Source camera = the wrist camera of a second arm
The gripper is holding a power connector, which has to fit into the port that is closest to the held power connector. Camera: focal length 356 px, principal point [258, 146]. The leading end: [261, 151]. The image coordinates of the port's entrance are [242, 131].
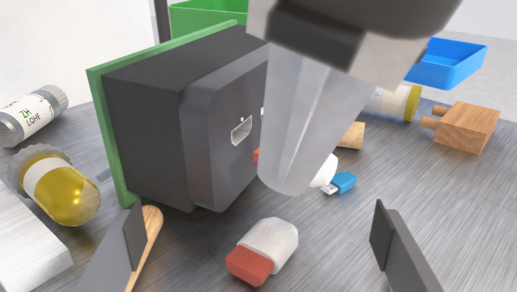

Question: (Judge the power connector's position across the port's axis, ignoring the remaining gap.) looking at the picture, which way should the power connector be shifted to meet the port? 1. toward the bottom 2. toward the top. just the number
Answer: 2
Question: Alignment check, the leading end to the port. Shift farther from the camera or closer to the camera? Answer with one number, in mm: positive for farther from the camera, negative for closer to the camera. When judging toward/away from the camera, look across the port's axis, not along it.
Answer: +3.5
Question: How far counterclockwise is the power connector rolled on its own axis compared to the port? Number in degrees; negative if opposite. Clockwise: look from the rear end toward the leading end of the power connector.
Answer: -5
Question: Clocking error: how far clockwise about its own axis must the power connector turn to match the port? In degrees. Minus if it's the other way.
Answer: -5
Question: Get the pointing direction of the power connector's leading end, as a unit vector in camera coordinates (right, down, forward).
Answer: [-0.89, -0.25, 0.38]
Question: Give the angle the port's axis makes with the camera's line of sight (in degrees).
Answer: 64
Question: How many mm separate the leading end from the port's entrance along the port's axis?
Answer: 14.8 mm
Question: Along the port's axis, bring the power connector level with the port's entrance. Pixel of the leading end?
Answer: [235, 144]
